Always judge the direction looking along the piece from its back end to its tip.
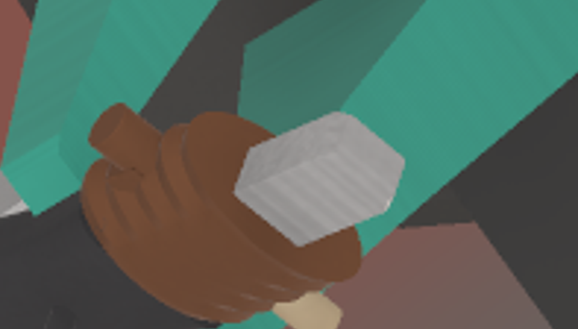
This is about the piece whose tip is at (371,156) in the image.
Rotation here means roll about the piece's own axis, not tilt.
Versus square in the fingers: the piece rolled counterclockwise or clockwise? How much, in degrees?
clockwise, 19°
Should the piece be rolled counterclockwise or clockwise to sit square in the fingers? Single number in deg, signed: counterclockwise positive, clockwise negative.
19
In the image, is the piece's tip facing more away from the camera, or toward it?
toward
